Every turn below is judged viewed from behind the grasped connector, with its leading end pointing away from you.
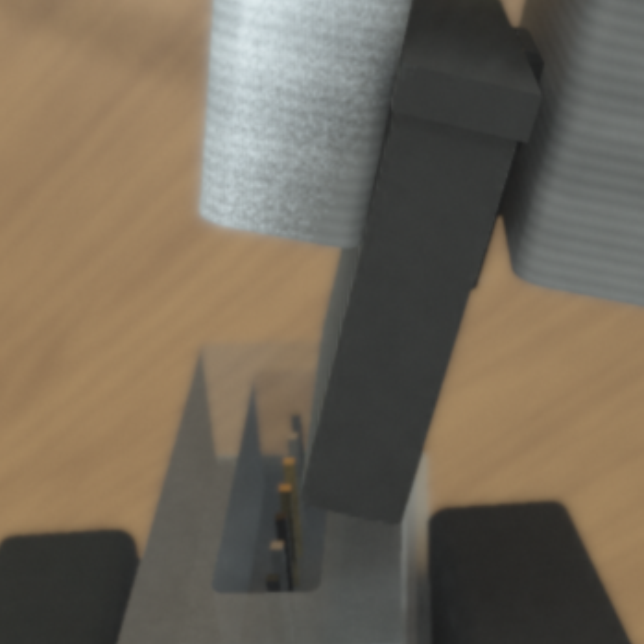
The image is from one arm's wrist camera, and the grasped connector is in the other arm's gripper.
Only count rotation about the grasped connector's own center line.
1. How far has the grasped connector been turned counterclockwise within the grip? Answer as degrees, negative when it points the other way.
0
